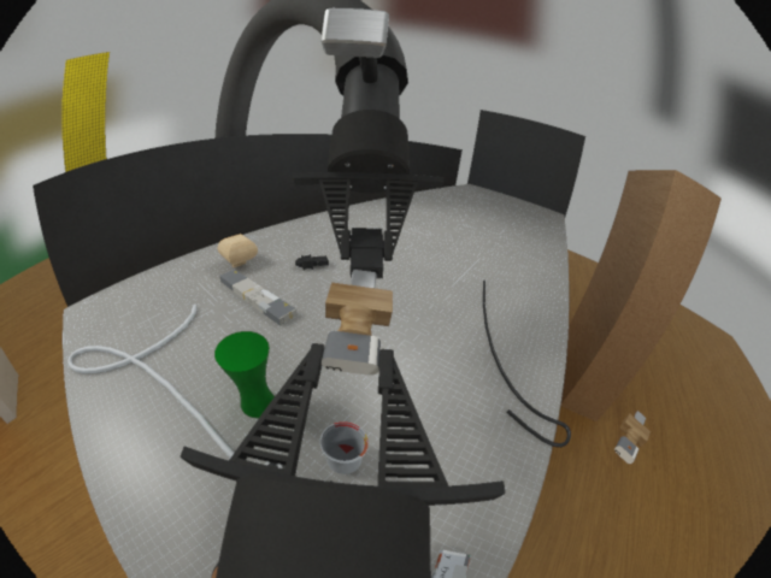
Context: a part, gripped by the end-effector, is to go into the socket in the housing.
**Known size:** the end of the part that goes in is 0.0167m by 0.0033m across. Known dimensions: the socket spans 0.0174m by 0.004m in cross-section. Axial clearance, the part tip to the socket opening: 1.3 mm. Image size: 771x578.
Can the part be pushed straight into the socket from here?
Not yet. Tilt the part's tail end 5.1° right, pivoting on its tip. Turn it 5.0° counterclockwise, as seen from its tail end. Shift the part 1.4 mm right and 0.8 mm away from the camera. Then guide it straight in.

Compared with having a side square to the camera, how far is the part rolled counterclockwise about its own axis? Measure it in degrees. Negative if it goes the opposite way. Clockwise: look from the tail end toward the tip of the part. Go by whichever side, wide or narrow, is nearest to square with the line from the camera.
1.6

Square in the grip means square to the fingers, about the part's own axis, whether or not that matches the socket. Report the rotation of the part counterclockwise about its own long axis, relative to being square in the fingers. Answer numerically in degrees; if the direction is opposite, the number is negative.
-5.0
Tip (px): (364, 272)
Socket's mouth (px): (366, 272)
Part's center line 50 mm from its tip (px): (356, 323)
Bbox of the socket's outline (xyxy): [354, 270, 379, 275]
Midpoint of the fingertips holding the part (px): (352, 350)
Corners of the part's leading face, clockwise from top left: (353, 269), (376, 272), (375, 276), (353, 273)
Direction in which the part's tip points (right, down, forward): [0.03, -0.61, 0.79]
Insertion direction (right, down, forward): [-0.06, -0.63, 0.77]
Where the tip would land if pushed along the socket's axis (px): (364, 271)
